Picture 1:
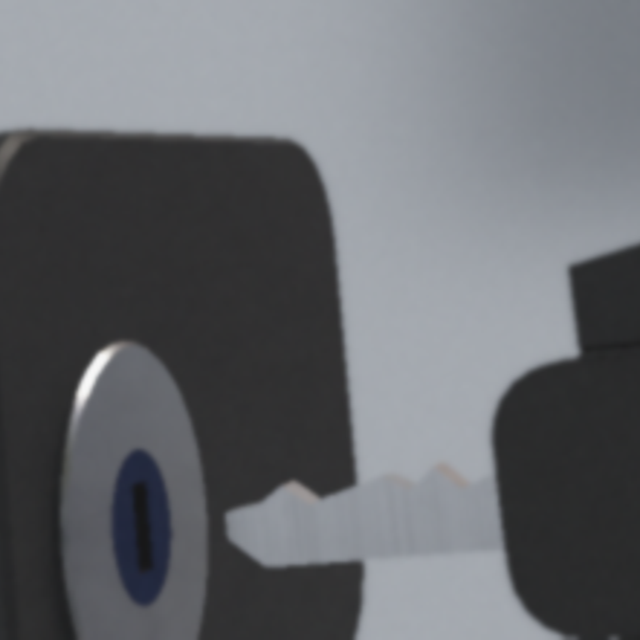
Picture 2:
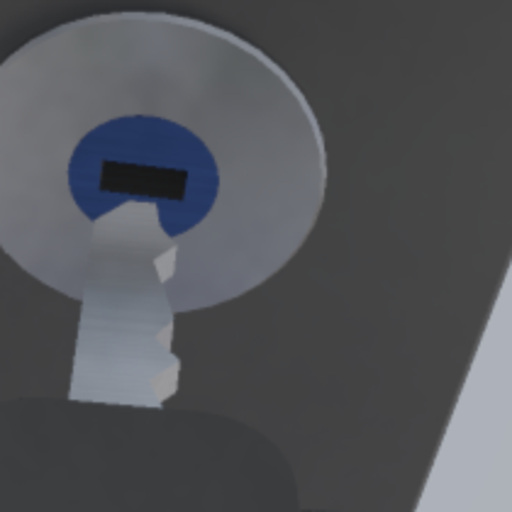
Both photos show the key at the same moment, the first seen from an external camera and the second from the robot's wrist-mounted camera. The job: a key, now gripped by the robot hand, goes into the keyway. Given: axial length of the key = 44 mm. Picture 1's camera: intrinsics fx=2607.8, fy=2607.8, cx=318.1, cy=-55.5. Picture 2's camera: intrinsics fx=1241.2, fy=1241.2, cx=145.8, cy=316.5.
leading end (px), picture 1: x=233, y=523
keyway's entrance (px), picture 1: x=142, y=527
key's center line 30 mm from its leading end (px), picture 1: x=590, y=496
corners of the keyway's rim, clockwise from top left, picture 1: x=131, y=484, x=145, y=480, x=152, y=569, x=138, y=574
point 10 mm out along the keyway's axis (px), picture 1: x=254, y=520
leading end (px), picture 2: x=140, y=217
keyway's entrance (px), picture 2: x=143, y=180
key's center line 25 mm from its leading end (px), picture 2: x=119, y=447
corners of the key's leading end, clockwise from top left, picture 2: x=128, y=201, x=155, y=203, x=152, y=233, x=126, y=230
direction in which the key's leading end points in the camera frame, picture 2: [0.05, -0.63, 0.77]
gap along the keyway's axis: 9.3 mm
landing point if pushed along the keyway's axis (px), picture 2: x=149, y=150
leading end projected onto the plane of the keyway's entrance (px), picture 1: x=127, y=529
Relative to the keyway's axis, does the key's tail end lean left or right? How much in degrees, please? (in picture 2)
right, 1°
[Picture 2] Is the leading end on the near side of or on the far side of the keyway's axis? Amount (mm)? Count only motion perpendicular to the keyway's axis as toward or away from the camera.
near side, 3.1 mm
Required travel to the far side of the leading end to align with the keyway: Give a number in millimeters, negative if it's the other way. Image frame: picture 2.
3.1
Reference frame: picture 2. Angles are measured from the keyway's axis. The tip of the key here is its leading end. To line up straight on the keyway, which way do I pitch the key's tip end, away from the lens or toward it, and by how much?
Toward the lens, 2°
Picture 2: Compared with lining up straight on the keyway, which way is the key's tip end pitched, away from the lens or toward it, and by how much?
Away from the lens, 2°
